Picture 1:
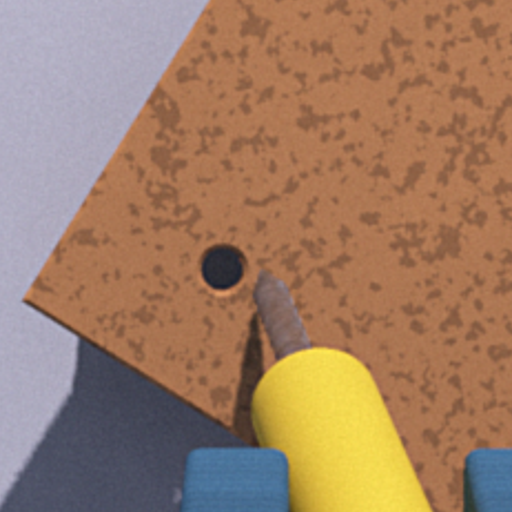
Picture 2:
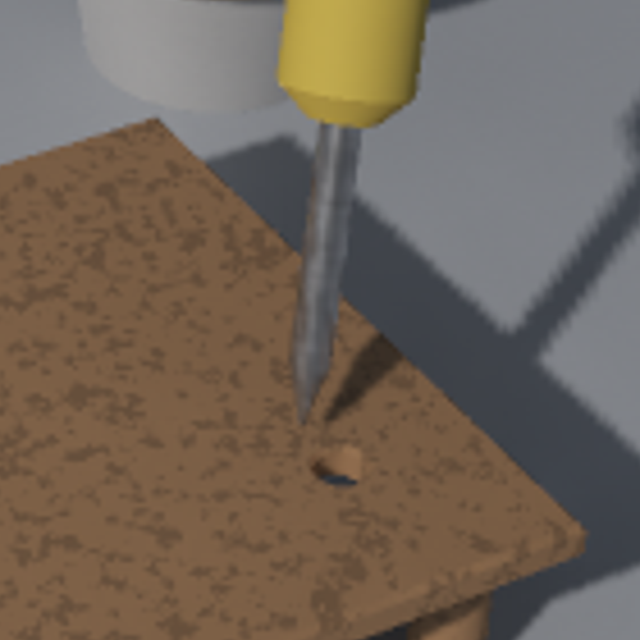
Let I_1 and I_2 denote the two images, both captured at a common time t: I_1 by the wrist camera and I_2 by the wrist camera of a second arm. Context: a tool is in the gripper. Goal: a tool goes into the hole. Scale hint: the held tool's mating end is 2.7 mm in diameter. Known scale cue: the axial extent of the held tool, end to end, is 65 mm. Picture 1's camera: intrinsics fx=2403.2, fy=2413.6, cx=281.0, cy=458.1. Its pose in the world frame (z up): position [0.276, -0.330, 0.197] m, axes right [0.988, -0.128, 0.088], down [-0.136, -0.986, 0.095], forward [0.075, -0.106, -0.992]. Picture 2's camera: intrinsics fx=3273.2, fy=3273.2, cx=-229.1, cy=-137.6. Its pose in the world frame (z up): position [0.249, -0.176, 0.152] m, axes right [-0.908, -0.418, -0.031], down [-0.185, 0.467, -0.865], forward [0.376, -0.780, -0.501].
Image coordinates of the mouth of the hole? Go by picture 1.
[222, 269]
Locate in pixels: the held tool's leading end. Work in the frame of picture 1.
[261, 271]
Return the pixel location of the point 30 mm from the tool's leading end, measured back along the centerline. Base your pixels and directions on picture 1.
[337, 465]
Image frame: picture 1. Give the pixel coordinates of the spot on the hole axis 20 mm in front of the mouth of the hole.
[241, 274]
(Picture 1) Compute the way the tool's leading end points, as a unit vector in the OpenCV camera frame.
[-0.17, -0.48, 0.86]
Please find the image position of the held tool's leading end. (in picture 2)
[301, 424]
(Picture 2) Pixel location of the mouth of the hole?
[340, 465]
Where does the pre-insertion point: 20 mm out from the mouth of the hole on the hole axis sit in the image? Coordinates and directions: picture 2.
[359, 208]
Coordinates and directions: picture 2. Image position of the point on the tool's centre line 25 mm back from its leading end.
[352, 37]
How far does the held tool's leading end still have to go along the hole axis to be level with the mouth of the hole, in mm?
2.1 mm
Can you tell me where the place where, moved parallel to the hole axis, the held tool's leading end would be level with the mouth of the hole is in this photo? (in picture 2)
[300, 450]
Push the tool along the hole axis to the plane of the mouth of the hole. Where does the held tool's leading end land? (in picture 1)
[259, 271]
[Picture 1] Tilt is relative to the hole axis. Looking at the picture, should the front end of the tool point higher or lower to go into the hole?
lower
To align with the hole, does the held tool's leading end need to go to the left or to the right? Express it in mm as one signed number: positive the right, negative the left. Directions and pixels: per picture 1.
-2.8
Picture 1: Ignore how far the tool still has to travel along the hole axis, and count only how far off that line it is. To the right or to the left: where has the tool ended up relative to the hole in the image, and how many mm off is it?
To the right, 2.8 mm
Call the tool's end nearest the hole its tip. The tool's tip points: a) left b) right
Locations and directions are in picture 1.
a
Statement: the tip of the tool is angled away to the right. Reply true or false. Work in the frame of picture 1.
false
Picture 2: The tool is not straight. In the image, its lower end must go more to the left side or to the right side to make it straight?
right
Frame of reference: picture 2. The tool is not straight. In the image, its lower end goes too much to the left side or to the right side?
left
